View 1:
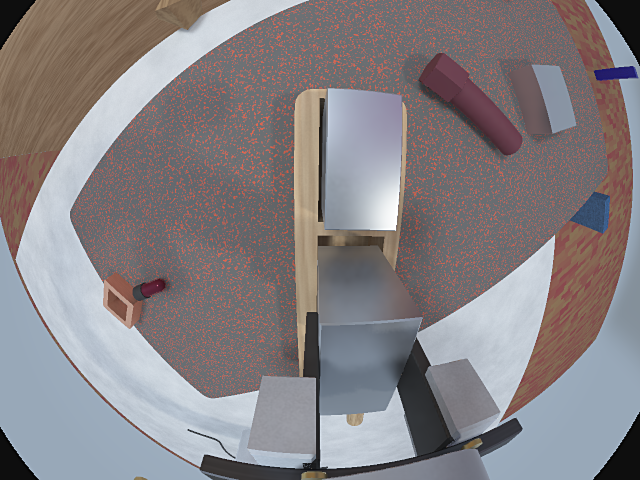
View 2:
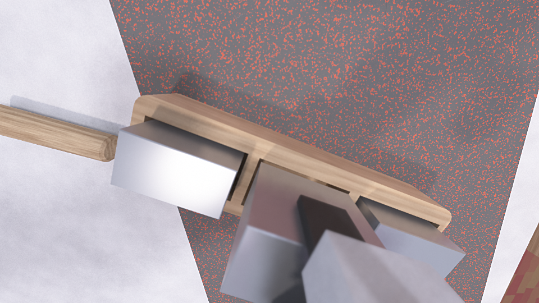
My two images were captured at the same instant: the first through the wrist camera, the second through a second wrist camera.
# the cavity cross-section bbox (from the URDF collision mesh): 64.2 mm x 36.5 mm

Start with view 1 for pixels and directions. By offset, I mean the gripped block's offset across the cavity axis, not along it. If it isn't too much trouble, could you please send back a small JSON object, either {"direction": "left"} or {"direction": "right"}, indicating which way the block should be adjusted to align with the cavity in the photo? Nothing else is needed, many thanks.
{"direction": "right"}

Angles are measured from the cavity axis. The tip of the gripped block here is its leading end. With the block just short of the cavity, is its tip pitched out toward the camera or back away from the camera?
Out toward the camera

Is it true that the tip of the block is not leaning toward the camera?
No
